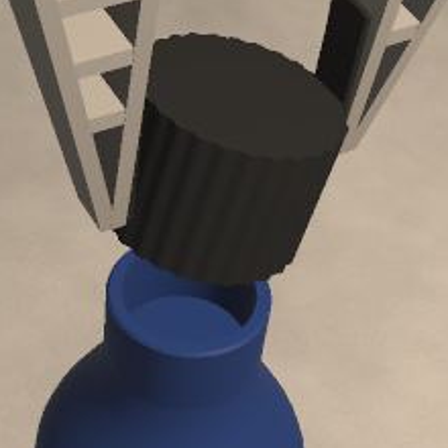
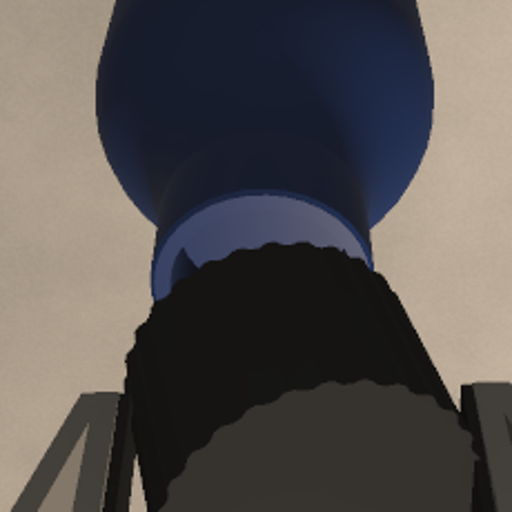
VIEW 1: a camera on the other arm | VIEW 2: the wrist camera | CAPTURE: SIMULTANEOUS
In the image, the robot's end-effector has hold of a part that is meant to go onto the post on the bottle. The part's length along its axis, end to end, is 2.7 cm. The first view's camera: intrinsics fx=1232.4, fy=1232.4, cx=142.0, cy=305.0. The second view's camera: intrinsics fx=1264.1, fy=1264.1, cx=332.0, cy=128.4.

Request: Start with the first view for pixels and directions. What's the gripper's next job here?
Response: Swing the part's back end 10.3 deg left and 8.1 deg towards the camera, pivoting on its leading end. Shift the part 2 mm towards the camera. Then guide it straight on.
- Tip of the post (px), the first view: (189, 291)
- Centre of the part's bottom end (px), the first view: (198, 217)
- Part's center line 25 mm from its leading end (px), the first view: (239, 101)
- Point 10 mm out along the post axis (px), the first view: (193, 254)
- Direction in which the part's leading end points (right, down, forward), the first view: [-0.24, 0.73, 0.64]
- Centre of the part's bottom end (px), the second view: (269, 363)
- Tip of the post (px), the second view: (262, 286)
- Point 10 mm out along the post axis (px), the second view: (262, 331)
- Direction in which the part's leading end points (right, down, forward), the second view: [-0.26, -0.47, 0.84]
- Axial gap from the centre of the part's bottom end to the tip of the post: 18 mm
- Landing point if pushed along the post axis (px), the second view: (269, 279)
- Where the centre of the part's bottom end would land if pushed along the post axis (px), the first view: (190, 285)
